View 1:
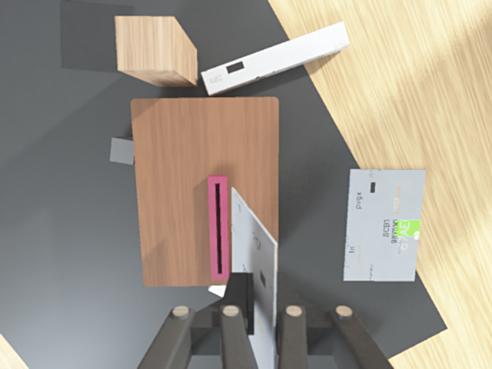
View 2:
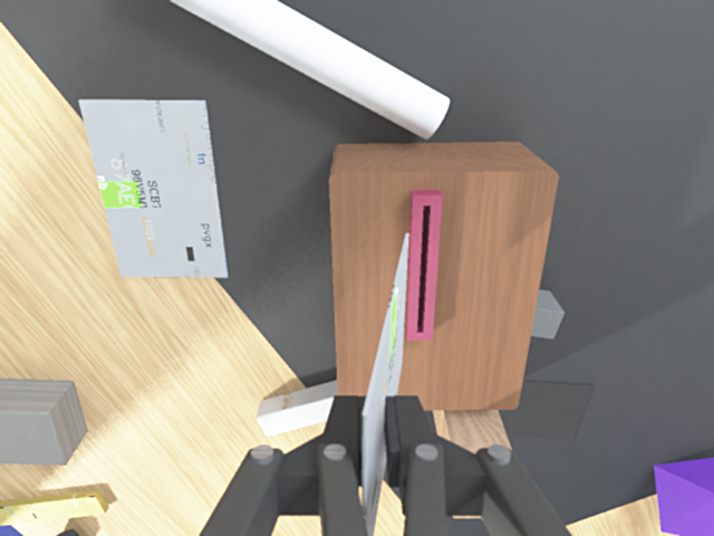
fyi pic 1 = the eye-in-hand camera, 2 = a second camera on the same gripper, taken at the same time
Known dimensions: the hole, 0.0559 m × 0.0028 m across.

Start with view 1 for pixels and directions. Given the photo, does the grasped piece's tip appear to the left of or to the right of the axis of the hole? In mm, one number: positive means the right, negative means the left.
8.5
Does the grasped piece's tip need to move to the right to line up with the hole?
No
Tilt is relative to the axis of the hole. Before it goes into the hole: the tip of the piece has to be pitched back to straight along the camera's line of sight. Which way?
Toward the lens
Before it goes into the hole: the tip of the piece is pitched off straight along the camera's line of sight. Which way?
Away from the lens
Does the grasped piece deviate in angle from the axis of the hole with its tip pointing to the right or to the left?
Left
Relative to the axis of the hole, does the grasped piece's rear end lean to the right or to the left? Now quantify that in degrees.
Right, 10.2 deg
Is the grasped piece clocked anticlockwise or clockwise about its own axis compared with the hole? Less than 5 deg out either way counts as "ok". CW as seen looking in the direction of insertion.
ok
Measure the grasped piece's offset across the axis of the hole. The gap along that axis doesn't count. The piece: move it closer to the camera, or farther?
Farther
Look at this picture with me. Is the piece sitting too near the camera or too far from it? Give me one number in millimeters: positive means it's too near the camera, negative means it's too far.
+3.7 mm
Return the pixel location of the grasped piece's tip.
(232, 236)
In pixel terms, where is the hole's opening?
(218, 229)
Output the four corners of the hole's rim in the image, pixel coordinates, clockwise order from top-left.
(214, 183), (219, 183), (222, 273), (217, 273)
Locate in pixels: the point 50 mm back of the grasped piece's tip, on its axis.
(250, 277)
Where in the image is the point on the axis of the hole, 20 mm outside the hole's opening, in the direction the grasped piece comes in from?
(215, 241)
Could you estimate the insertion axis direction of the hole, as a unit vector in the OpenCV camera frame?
[0.00, -0.18, 0.98]
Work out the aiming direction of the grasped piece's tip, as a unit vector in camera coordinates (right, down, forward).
[-0.18, -0.18, 0.97]
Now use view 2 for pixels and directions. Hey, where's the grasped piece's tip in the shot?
(403, 302)
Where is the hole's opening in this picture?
(423, 273)
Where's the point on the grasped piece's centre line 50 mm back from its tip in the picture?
(386, 396)
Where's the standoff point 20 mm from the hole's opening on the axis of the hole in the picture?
(430, 299)
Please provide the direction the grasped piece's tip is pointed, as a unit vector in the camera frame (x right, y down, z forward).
[0.18, -0.45, 0.87]
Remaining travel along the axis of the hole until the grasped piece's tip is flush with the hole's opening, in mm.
18.3 mm
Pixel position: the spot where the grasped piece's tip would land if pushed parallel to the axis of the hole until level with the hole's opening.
(400, 277)
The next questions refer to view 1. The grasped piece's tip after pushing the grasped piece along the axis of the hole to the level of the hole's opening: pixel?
(233, 226)
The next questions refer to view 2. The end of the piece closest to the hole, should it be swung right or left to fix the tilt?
It should be swung left.
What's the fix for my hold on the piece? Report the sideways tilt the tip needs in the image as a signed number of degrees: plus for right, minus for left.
-10.1°
